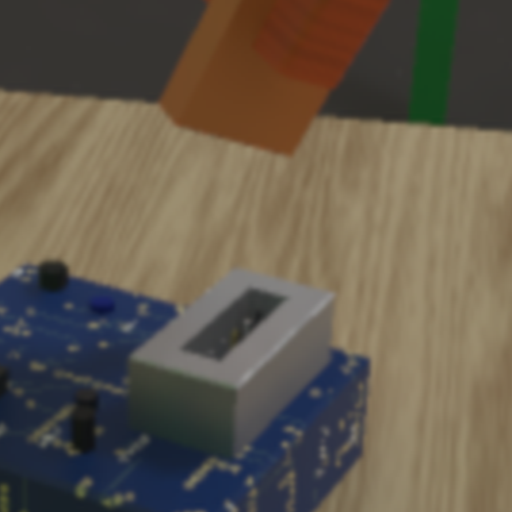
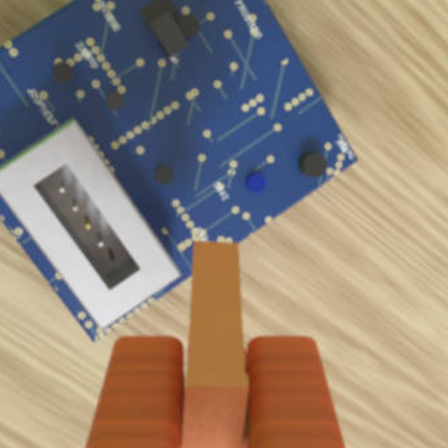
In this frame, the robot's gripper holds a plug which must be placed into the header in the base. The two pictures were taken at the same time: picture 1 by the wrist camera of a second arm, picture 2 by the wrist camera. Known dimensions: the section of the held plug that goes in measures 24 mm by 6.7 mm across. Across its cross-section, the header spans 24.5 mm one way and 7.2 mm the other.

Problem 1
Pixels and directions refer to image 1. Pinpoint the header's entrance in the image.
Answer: (235, 322)
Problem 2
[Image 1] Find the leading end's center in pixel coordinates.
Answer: (225, 132)
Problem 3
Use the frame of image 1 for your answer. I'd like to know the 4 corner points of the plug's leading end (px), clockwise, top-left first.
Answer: (157, 105), (273, 137), (291, 158), (175, 127)
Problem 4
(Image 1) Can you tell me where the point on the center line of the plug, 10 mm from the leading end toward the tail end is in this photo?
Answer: (255, 77)
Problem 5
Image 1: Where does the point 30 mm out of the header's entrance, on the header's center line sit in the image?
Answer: (244, 142)
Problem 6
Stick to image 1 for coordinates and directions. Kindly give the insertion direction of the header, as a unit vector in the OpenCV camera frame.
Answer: [-0.02, 0.84, 0.54]
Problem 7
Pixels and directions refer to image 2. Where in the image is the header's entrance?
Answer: (88, 228)
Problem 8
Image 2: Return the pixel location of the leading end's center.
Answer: (211, 301)
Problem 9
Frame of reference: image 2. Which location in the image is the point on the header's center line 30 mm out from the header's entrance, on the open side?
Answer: (94, 271)
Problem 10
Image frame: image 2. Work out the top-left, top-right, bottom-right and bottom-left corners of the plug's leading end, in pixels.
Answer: (194, 239), (238, 241), (226, 357), (187, 355)
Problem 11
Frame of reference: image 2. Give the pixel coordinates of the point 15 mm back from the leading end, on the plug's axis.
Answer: (210, 371)
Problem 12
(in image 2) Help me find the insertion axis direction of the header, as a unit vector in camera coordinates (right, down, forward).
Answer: [-0.21, -0.16, 0.97]
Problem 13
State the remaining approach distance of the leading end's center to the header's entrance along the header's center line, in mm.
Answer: 23.6 mm
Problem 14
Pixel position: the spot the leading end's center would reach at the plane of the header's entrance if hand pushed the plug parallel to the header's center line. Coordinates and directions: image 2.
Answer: (186, 264)
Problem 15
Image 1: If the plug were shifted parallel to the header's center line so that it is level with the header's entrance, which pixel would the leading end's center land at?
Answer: (220, 266)
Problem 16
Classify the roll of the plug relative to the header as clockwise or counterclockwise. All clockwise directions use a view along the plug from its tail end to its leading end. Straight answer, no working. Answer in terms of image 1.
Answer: clockwise
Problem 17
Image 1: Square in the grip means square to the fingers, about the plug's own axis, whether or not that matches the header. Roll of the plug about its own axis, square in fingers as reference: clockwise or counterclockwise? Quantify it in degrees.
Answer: clockwise, 4 degrees
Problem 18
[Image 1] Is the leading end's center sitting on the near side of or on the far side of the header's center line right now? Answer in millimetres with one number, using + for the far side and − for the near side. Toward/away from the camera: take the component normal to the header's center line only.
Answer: 19.8
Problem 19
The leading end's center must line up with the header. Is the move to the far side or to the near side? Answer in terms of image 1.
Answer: near side
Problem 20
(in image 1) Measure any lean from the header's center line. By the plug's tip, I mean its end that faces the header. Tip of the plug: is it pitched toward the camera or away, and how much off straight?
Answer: Toward, 2°
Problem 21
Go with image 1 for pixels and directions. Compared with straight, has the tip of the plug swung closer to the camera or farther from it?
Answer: closer
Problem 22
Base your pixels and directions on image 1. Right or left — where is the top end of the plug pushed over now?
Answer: It is pushed over to the right.
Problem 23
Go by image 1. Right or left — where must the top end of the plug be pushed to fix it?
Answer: It must be pushed to the left.
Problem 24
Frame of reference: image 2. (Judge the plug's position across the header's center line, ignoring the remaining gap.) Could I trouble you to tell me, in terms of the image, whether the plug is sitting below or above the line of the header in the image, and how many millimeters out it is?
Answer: Below, 7.9 mm
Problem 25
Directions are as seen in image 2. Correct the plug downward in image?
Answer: No
